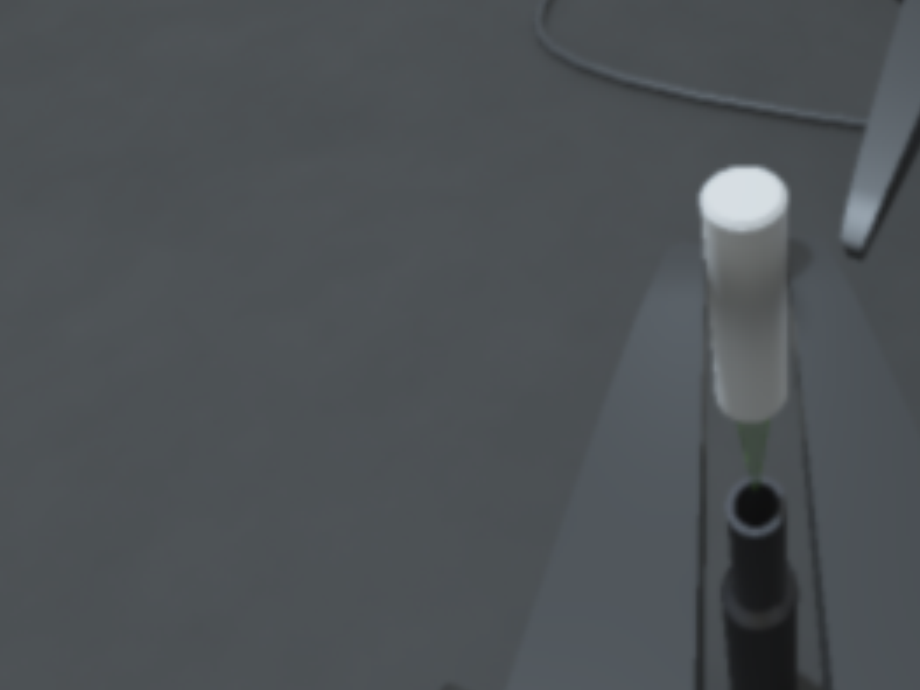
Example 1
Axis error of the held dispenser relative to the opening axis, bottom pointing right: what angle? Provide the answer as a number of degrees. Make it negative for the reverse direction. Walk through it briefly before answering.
Bottom at (755, 485)
50 mm back along its center line: (750, 343)
If it were straight, that would be at (750, 343)
The difference has a component of 0.0 px right
At about 5.46 px/mm, that's 0.0 / 5.46 = 0.0 mm
Its back end leans asin(0.0 / 50) = 0° that way
=> 0
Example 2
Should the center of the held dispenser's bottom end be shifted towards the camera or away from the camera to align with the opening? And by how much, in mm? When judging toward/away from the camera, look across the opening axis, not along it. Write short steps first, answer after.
Bottom at (755, 485), opening at (756, 504)
Gap along the axis ≈ 2.1 mm
Pushed straight in, it lands at (755, 490)
Its miss has a component of 14.1 px away from the camera
Scale that way ≈ 4.56 px/mm
Offset = 14.1 / 4.56 = 3.1 mm
=> towards, 3.1 mm
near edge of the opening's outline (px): (757, 528)
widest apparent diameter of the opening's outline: 49 px
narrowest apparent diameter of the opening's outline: 46 px
